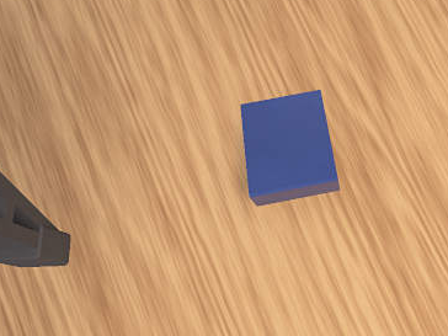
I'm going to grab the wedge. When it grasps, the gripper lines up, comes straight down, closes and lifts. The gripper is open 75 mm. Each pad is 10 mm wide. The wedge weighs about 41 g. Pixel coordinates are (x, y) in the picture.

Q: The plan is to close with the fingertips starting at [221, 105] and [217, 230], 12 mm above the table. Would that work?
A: No.
